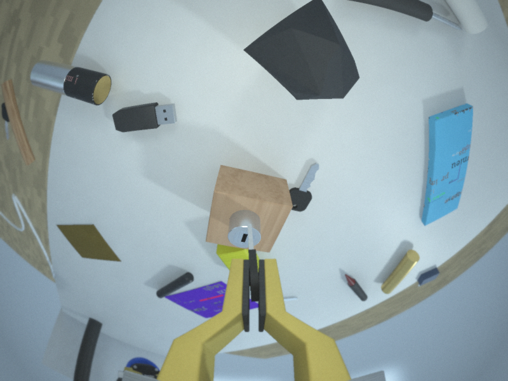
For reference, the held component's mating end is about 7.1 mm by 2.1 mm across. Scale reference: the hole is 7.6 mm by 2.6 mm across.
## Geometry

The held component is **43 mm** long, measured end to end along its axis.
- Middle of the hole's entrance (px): (244, 238)
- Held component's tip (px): (249, 225)
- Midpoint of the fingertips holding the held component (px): (254, 273)
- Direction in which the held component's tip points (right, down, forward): [-0.07, -0.51, 0.86]
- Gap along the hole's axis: 1.5 mm
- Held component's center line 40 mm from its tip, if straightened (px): (248, 292)
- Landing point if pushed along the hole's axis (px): (249, 223)
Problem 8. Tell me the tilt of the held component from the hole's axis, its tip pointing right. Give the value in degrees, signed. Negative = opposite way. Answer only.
-3
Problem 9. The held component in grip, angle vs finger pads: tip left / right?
Left
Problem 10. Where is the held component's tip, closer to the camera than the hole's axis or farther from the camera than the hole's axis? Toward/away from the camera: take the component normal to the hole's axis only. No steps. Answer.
Closer
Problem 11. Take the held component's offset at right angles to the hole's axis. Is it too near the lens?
Yes
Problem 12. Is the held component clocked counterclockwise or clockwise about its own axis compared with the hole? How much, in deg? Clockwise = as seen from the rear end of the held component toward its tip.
Unclear from this view: probably between 9° clockwise and 21° counterclockwise. I'd look again from closer, or from another side.
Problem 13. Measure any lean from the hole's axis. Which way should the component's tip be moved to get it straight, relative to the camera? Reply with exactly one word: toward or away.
toward
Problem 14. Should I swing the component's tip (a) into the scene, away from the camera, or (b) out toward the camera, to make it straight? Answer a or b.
b
